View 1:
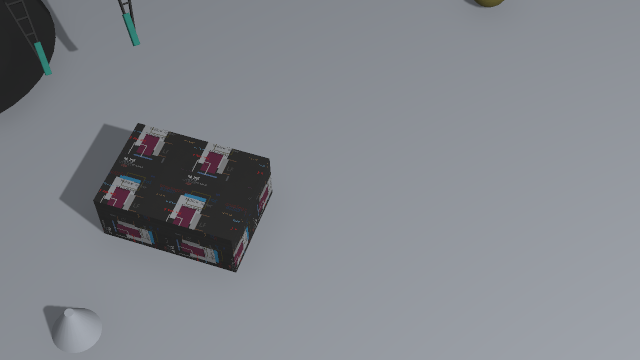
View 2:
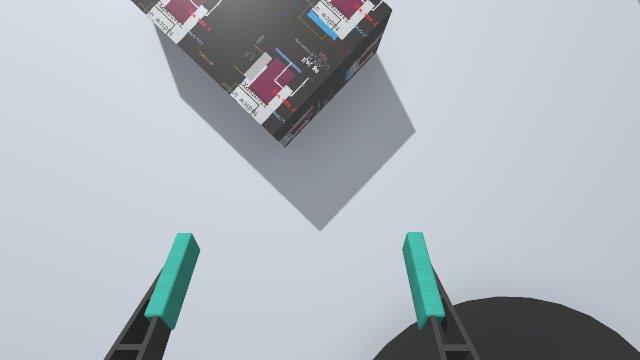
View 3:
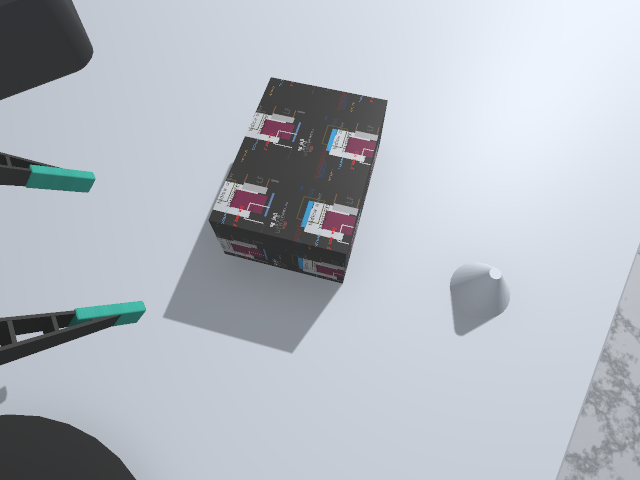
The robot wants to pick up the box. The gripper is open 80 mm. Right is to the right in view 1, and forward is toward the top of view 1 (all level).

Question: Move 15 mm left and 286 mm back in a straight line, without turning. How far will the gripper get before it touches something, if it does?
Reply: All the way
